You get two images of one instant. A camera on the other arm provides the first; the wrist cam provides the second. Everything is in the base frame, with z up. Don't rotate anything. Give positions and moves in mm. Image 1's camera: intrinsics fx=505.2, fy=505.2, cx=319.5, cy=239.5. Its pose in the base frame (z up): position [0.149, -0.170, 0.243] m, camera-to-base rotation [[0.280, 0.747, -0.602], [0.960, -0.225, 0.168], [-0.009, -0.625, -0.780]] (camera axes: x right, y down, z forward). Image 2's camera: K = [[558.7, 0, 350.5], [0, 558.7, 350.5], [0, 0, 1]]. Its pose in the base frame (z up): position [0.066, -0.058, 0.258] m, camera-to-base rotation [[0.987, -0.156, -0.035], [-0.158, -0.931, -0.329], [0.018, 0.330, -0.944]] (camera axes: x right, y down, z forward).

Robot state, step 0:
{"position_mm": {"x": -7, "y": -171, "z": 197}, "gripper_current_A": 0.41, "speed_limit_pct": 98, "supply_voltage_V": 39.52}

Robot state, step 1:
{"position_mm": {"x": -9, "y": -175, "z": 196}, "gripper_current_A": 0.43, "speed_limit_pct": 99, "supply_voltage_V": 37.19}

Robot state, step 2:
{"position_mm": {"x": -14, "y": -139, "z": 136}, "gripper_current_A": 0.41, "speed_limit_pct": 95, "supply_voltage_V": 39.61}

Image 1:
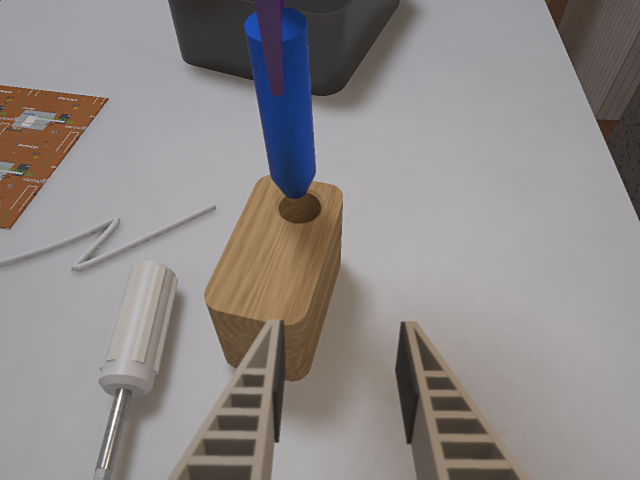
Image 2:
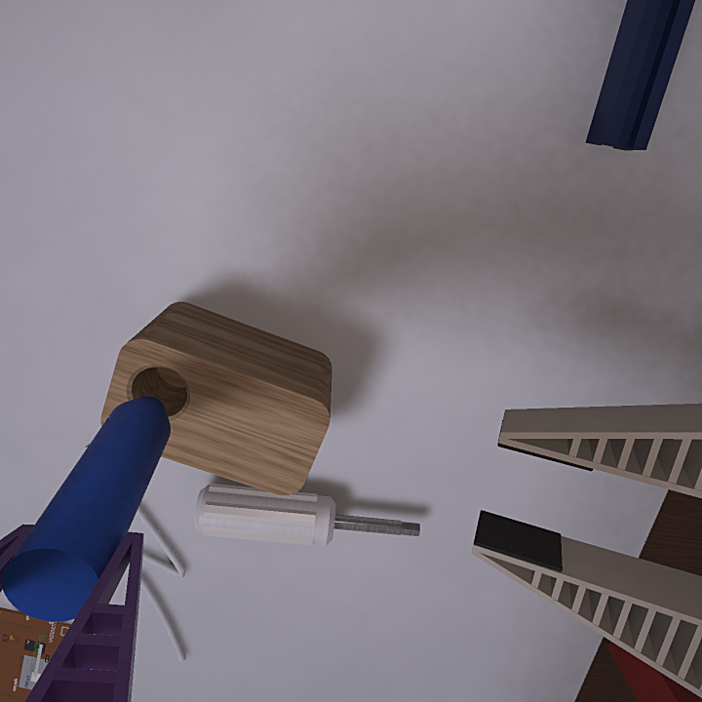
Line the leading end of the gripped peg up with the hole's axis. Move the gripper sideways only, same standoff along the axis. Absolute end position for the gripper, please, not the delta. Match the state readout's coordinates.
{"x": -14, "y": -137, "z": 136}
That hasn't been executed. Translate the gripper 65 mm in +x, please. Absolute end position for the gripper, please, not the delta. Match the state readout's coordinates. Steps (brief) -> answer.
Now at {"x": -14, "y": -139, "z": 136}
Move by {"x": 65, "y": 0, "z": 0}
x: -14 + 65 = 51
y: -139 + 0 = -139
z: 136 + 0 = 136
So: {"x": 51, "y": -139, "z": 136}
